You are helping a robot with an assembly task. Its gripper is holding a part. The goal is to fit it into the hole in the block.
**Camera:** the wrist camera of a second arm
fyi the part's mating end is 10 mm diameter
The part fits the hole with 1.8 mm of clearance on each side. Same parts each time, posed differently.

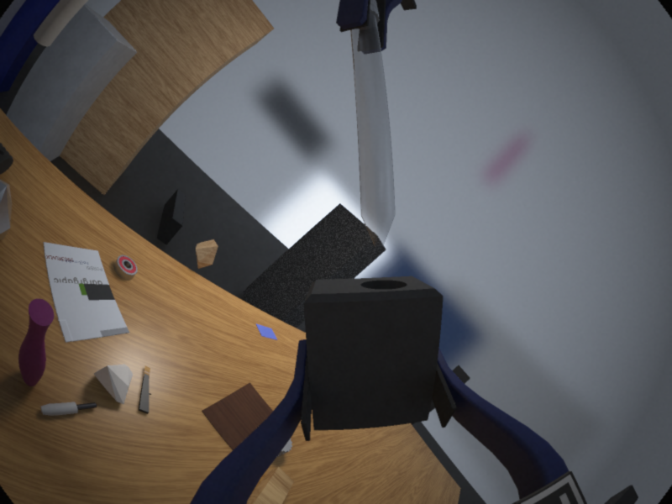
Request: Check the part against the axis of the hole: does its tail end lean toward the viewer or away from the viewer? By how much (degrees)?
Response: 0.1° toward

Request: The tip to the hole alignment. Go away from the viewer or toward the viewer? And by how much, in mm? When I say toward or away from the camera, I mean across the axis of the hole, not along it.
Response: 0.4 mm toward
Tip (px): [378, 246]
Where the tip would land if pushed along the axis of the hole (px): [379, 284]

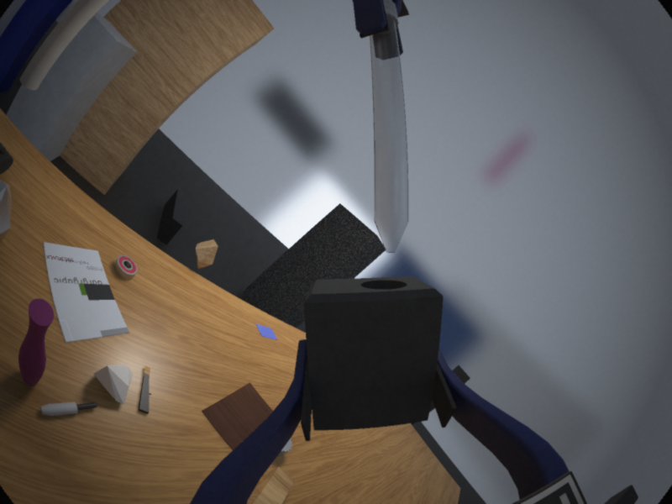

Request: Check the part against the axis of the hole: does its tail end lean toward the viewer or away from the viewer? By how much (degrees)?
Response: 1.3° away

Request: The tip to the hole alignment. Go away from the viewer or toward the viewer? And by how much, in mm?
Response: 0.1 mm away
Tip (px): [390, 252]
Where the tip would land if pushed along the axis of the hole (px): [390, 284]

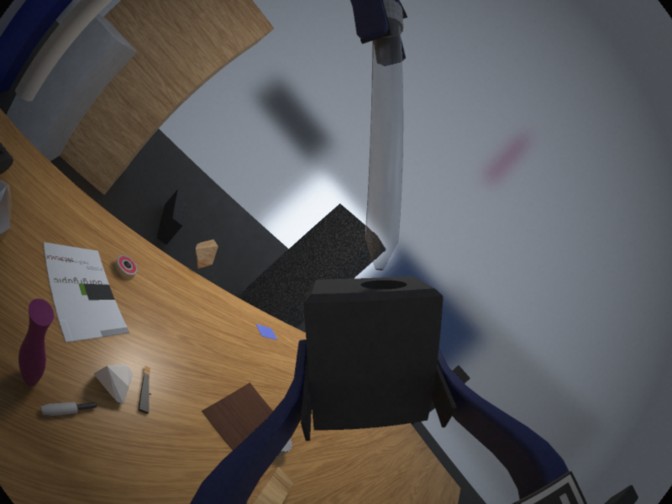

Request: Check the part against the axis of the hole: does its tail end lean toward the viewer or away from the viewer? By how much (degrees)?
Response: 2.0° toward

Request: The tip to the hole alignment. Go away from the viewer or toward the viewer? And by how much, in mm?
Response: 1.9 mm toward
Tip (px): [379, 269]
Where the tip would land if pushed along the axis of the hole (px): [379, 283]

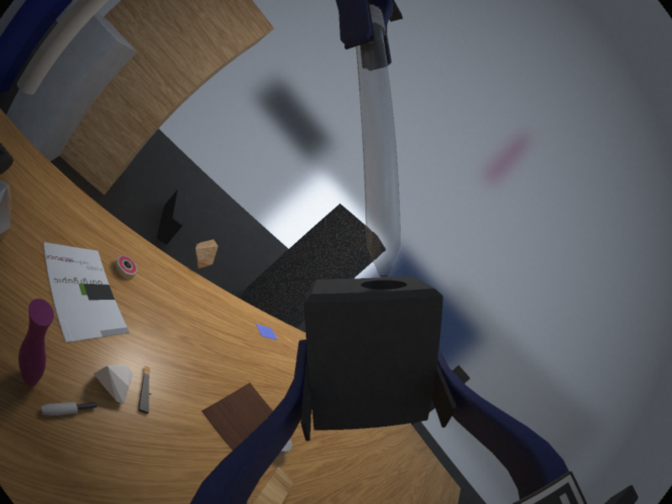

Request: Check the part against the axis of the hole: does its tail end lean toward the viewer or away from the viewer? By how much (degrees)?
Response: 0.0°

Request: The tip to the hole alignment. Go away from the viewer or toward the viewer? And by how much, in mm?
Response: 0.0 mm
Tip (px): [383, 276]
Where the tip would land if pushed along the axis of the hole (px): [383, 284]

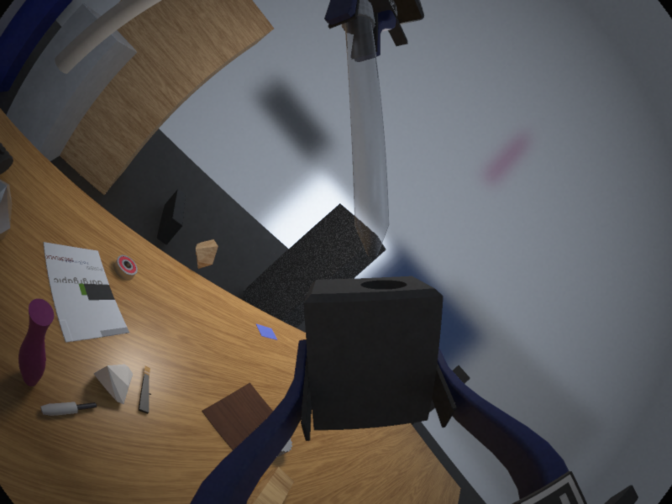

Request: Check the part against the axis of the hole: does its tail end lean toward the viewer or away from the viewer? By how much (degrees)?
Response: 0.2° away

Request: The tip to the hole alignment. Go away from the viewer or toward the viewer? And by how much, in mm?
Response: 0.1 mm toward
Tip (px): [372, 256]
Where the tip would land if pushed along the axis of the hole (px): [372, 284]

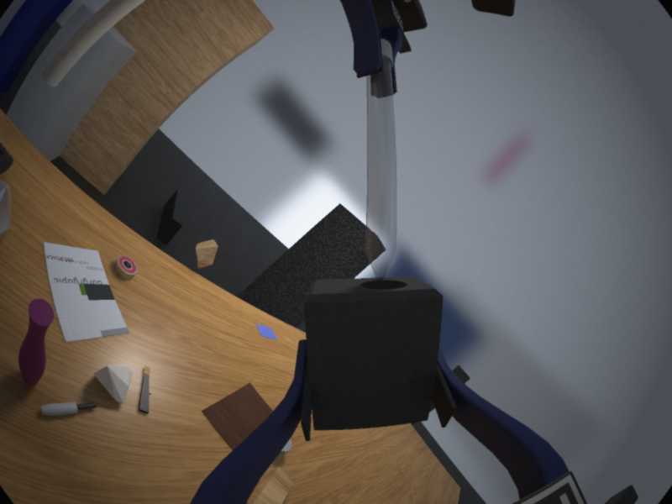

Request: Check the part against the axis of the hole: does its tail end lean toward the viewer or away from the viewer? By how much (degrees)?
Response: 6.5° away

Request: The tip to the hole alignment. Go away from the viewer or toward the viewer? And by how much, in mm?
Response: 7.8 mm toward
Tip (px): [379, 278]
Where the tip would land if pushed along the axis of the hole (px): [379, 279]

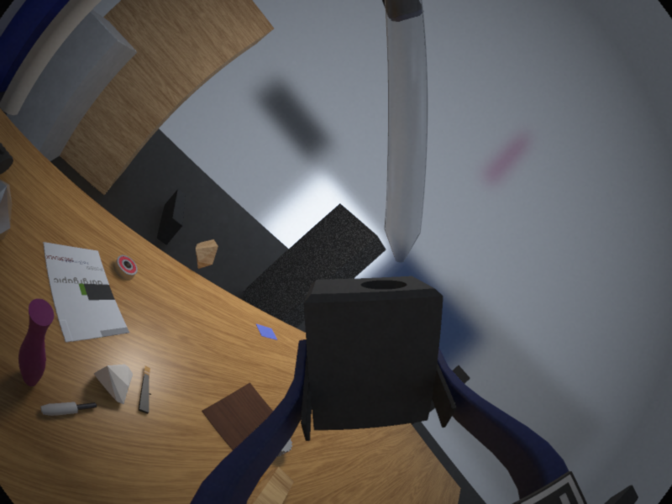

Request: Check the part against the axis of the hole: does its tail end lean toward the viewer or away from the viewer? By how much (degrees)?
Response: 17.8° toward

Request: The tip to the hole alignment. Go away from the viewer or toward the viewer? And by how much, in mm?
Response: 1.3 mm away
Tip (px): [399, 260]
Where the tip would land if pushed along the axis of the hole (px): [399, 285]

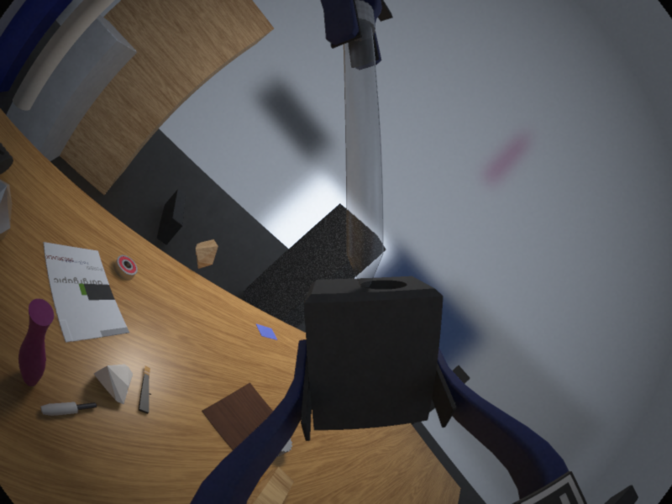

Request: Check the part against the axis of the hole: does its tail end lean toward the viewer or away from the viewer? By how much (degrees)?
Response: 0.5° away

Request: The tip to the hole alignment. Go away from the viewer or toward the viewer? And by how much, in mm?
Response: 4.7 mm away
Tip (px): [364, 286]
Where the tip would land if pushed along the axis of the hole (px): [364, 287]
